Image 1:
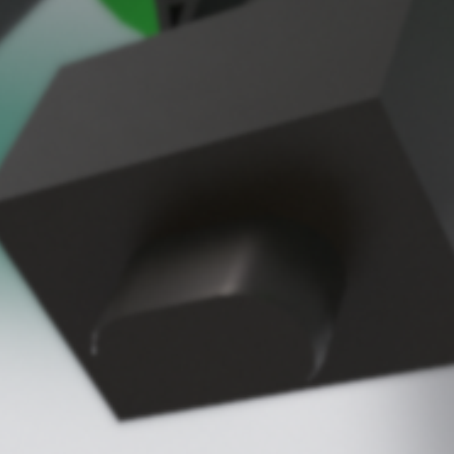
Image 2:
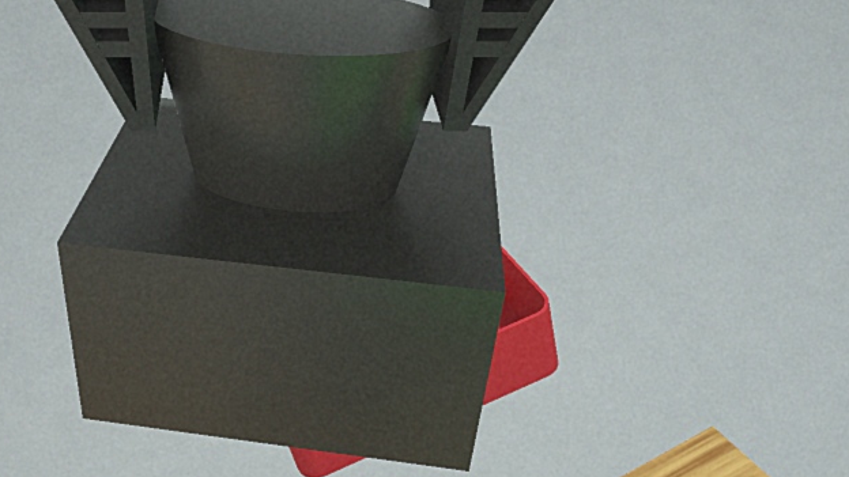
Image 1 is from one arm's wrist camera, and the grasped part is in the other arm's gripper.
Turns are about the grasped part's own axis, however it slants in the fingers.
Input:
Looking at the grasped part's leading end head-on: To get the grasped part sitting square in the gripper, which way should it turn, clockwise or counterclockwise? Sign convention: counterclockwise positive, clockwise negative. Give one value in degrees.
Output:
-9.4

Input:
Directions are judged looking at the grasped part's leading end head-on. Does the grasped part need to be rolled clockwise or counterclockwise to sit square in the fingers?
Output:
Clockwise

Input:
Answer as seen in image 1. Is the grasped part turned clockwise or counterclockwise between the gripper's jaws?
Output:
Counterclockwise
